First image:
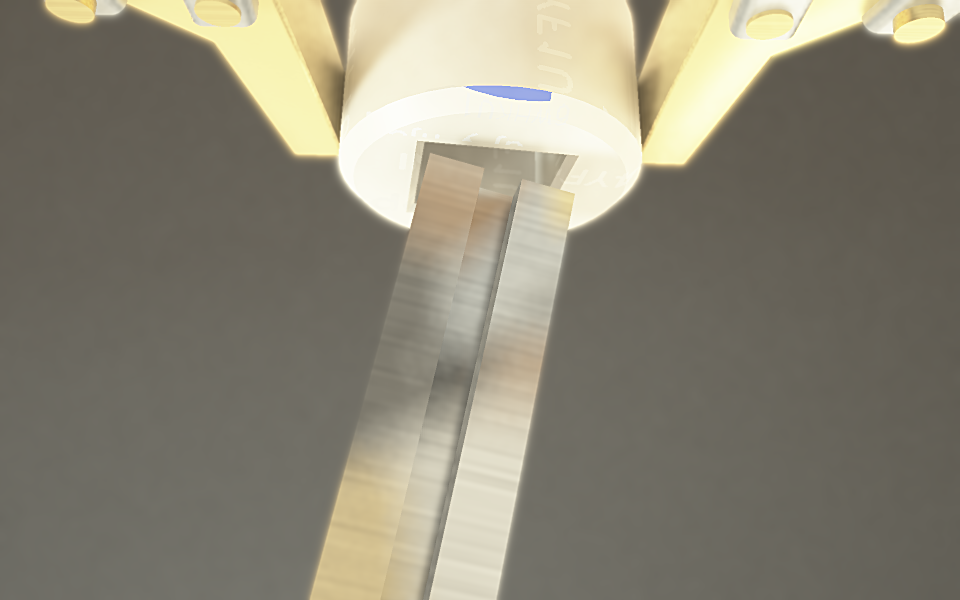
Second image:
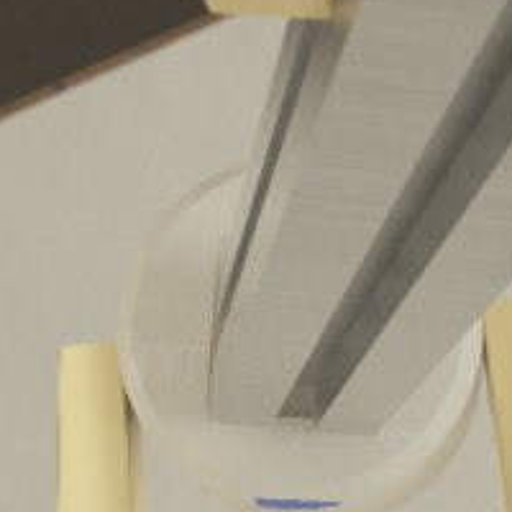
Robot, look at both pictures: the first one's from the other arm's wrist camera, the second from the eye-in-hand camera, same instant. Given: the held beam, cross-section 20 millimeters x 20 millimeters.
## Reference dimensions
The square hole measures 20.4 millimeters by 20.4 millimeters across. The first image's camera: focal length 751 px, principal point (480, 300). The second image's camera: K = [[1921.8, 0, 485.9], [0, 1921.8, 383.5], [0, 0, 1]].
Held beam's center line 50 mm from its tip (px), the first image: (405, 562)
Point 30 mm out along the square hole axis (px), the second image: (277, 268)

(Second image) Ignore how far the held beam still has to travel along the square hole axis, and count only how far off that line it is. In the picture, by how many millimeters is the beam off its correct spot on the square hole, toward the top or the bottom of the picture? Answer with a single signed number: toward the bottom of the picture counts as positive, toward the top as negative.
+3.7 mm
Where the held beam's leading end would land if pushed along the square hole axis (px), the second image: (301, 356)
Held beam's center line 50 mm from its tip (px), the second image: (353, 240)
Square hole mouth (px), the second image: (303, 327)
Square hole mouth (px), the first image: (485, 186)
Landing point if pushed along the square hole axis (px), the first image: (489, 174)
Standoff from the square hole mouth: 4.9 mm
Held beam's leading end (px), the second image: (297, 348)
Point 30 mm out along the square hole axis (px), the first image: (483, 380)
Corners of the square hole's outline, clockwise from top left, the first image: (424, 145), (568, 159), (536, 219), (413, 209)

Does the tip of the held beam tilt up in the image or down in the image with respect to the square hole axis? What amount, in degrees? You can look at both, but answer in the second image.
0°
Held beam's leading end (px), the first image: (489, 205)

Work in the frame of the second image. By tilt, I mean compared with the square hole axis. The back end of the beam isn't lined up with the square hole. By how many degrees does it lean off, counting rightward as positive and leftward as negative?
+12°

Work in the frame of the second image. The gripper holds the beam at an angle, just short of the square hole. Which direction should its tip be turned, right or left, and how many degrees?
Right, 12 degrees

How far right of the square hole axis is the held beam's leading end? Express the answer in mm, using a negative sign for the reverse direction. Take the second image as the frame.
-0.1
